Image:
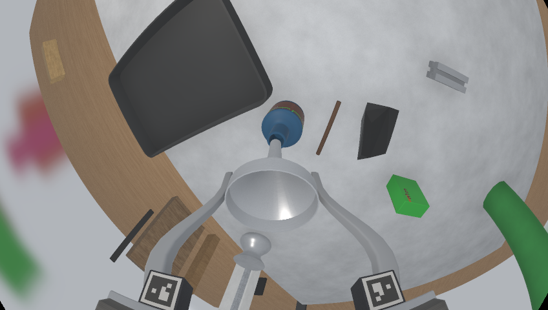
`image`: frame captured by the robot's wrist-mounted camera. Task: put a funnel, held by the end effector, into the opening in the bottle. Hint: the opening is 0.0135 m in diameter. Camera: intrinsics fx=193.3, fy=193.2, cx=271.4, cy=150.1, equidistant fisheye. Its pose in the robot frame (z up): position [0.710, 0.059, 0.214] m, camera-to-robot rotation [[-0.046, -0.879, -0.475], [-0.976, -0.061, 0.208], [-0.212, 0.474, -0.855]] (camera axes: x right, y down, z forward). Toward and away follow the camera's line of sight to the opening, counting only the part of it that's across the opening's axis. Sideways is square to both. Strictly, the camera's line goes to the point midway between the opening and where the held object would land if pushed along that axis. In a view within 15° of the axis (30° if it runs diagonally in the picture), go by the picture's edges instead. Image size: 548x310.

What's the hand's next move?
Swing the funnel's rear end 10° left, pivoting on its tip. Move the funnel 2 mm closer to the camera. Then slide it straight in.
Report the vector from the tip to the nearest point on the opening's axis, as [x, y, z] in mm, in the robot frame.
[1.8, -0.3, 0.0]
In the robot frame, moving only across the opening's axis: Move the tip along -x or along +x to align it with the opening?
+x
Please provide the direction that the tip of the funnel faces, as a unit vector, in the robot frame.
[0.07, 0.16, -0.98]
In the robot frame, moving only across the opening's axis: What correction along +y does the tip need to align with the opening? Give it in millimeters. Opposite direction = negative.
0
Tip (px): x=275, y=143
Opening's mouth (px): x=276, y=140
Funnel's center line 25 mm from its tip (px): x=274, y=160
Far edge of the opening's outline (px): x=273, y=146
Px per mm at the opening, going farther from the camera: 1.0
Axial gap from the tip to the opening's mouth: 3 mm
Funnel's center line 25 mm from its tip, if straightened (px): x=269, y=158
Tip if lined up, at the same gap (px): x=275, y=142
